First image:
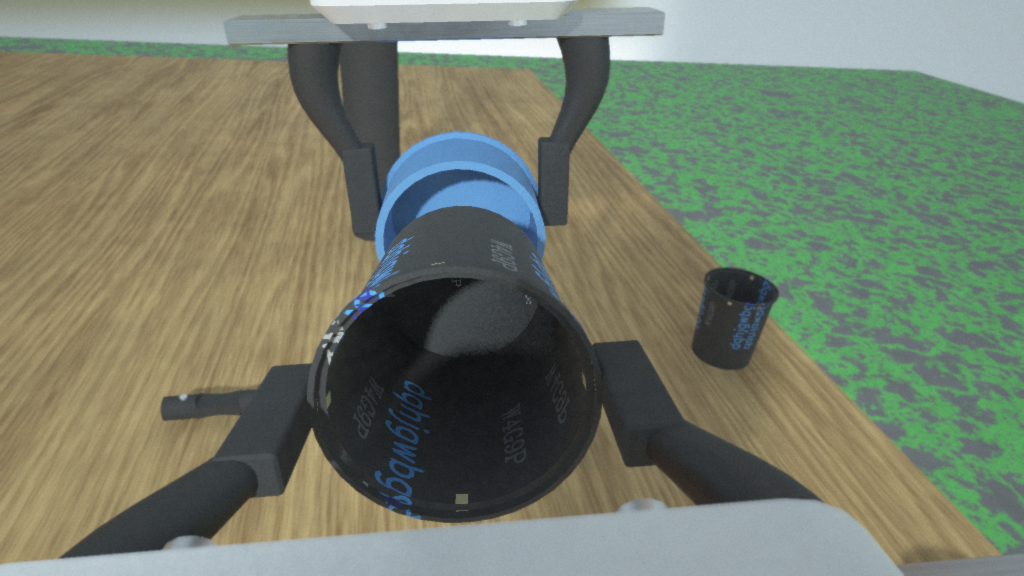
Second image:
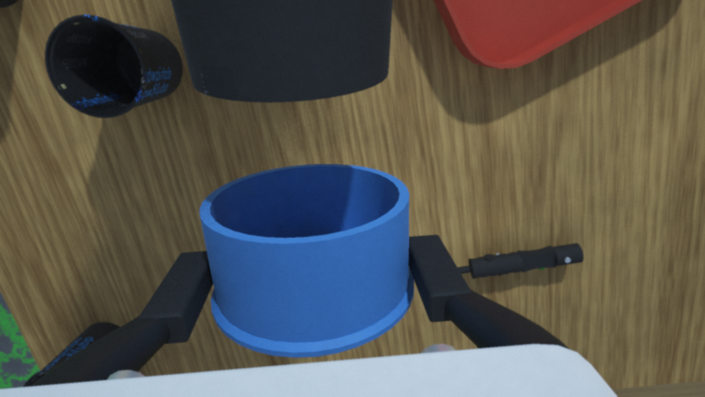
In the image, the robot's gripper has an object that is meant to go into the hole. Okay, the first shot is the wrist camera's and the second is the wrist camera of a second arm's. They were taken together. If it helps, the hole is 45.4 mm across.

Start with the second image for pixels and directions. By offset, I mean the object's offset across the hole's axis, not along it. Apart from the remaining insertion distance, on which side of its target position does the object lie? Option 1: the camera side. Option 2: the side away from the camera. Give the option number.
1

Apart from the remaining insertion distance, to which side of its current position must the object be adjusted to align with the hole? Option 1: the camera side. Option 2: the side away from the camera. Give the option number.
2

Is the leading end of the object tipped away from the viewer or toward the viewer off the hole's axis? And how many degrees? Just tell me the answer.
8.0° away

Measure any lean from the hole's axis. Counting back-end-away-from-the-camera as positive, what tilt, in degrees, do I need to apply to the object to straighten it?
8.0 degrees

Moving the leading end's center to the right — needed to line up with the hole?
yes
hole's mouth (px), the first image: [461, 243]
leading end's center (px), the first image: [462, 285]
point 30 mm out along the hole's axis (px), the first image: [461, 293]
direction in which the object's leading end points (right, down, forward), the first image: [-0.06, -0.35, 0.94]
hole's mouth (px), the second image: [306, 194]
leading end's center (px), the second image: [292, 73]
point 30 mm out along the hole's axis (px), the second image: [294, 66]
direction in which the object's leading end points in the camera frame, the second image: [0.02, 0.87, 0.50]
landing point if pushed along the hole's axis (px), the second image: [304, 196]
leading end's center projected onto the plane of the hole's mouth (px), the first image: [462, 239]
